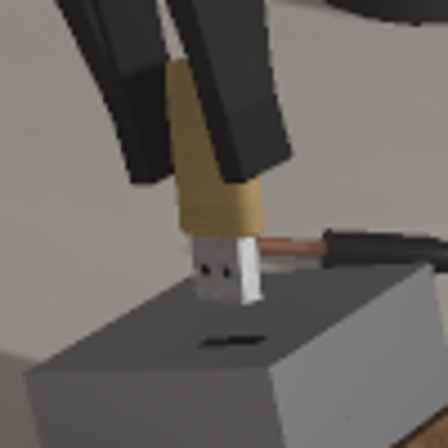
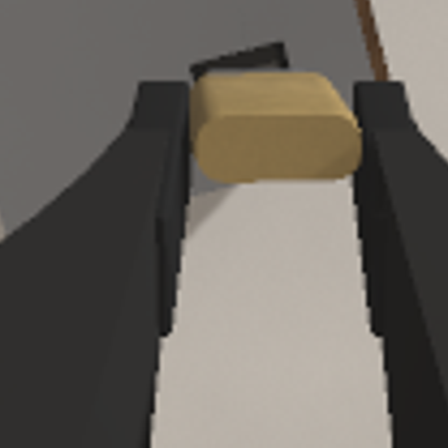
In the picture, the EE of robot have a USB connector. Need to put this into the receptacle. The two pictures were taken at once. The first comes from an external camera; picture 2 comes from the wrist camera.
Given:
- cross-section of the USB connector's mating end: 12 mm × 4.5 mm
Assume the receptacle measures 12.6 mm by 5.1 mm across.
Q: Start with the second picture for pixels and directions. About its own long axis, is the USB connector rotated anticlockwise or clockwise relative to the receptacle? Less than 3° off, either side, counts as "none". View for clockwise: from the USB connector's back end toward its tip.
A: clockwise

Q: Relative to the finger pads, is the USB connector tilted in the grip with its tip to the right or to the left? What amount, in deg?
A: 4° left

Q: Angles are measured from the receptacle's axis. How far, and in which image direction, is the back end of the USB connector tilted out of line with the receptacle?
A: 2° to the right

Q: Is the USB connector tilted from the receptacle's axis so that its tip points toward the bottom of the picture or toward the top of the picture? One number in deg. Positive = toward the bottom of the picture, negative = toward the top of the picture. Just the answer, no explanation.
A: 6

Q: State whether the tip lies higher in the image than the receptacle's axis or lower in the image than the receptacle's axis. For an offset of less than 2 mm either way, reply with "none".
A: none

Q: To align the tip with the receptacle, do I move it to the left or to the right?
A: left

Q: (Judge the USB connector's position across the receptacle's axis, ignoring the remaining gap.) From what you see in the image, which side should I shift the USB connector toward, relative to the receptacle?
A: The left
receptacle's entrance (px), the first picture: (232, 341)
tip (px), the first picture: (229, 300)
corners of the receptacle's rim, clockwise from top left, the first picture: (194, 347), (209, 337), (270, 335), (255, 345)
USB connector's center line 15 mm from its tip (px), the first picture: (220, 217)
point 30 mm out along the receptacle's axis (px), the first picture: (197, 180)
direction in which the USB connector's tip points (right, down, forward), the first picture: [0.15, 0.96, 0.22]
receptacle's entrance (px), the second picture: (240, 70)
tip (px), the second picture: (255, 88)
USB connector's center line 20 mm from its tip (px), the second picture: (265, 113)
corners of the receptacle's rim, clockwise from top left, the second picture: (188, 64), (282, 40), (292, 76), (199, 101)
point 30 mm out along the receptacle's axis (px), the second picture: (242, 133)
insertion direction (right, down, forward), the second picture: [-0.02, -0.28, 0.96]
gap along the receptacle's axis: 8.0 mm
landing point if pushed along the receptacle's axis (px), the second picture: (255, 72)
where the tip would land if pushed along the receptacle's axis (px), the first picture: (238, 342)
